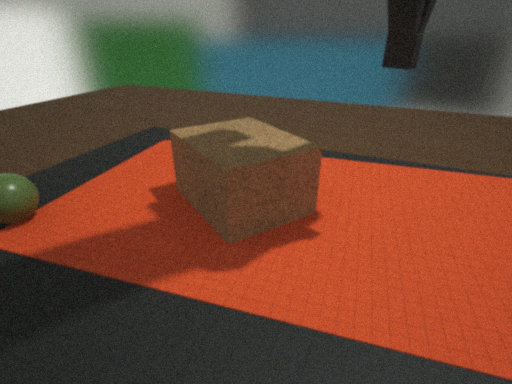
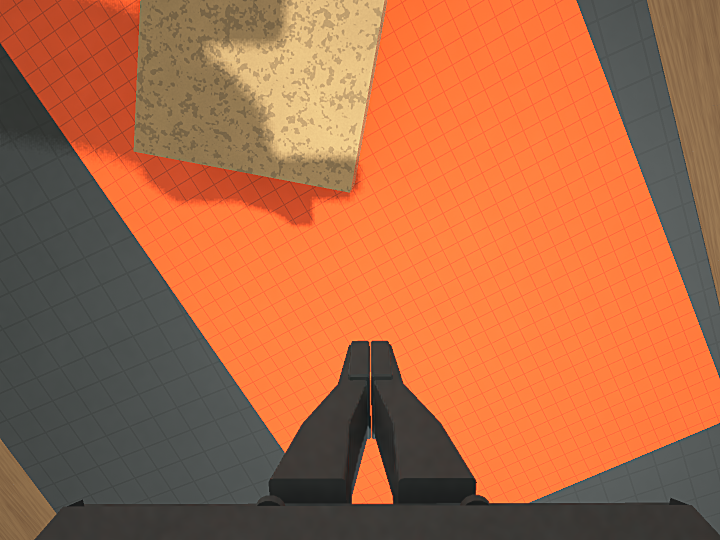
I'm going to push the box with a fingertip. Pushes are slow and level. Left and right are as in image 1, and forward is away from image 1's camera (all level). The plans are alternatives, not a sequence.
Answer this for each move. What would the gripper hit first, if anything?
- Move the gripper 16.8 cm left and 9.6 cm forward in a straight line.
Nothing
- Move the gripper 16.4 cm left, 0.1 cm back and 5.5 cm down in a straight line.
Nothing
